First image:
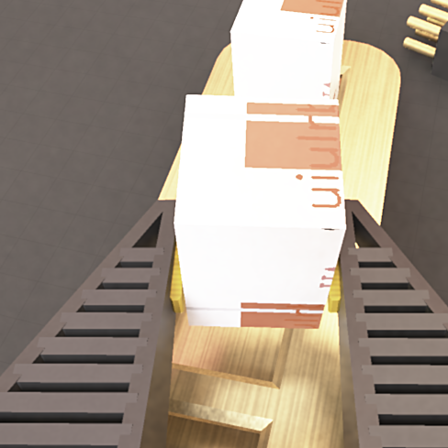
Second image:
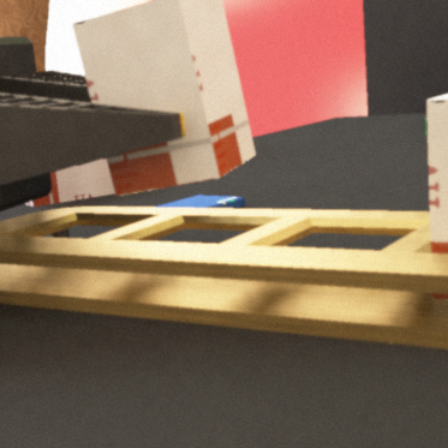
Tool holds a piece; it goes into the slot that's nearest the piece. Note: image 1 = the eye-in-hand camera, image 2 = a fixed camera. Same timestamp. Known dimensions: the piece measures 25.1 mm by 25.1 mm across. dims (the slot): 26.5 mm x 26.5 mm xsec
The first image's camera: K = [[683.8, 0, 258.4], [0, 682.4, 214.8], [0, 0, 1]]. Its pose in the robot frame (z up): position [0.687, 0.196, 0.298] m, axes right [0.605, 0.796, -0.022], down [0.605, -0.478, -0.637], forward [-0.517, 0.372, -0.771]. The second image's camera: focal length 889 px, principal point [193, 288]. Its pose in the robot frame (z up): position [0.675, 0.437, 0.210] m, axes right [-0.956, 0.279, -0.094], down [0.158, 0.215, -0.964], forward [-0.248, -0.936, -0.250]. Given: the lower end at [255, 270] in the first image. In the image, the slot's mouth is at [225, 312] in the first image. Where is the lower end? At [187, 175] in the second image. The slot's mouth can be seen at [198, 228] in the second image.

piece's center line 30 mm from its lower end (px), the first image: [259, 185]
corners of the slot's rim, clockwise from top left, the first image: [184, 253], [296, 273], [272, 378], [147, 354]
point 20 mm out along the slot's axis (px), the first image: [218, 257]
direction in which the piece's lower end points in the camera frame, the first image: [-0.03, 0.53, 0.84]
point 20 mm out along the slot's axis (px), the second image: [190, 144]
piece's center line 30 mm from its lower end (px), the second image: [156, 42]
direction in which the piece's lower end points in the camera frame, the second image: [0.23, 0.94, 0.25]
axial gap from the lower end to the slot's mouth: 14 mm
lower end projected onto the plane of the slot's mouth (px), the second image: [193, 234]
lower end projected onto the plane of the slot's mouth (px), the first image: [256, 306]

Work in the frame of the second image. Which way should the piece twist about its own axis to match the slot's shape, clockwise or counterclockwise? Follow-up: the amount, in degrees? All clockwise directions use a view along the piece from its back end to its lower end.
clockwise, 12°

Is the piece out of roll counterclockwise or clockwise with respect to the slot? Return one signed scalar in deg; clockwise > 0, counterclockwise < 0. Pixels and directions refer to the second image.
-12

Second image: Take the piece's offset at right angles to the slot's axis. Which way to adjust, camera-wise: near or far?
Far.

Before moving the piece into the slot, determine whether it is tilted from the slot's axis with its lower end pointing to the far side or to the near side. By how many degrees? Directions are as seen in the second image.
0°

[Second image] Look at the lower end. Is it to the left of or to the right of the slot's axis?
left

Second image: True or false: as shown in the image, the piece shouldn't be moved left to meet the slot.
True
